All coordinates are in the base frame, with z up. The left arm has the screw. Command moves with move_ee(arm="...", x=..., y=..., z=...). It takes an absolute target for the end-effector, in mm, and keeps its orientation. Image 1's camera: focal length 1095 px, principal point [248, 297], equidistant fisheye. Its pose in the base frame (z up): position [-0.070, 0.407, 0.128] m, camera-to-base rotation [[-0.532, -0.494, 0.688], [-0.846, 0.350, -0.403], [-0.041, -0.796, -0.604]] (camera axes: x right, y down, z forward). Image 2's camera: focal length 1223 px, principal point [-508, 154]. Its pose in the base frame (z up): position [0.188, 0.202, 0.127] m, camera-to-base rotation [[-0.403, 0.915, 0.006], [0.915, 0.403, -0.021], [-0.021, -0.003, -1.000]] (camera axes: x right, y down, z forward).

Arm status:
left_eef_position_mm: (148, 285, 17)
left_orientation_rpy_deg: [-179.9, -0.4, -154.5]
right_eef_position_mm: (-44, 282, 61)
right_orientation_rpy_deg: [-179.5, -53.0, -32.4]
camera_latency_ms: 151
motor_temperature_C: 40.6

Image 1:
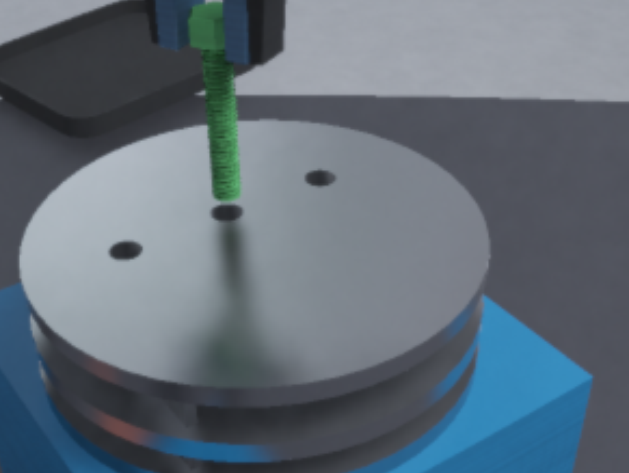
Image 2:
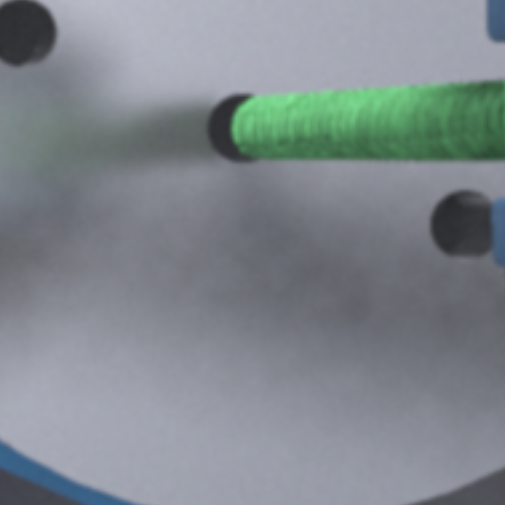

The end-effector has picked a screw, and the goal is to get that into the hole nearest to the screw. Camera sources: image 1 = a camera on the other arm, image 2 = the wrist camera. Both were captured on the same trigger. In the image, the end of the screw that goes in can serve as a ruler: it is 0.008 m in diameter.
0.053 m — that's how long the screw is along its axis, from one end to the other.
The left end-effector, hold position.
move_ee(arm="left", x=148, y=285, z=17)
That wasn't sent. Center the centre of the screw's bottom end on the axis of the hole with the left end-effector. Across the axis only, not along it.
move_ee(arm="left", x=148, y=286, z=17)
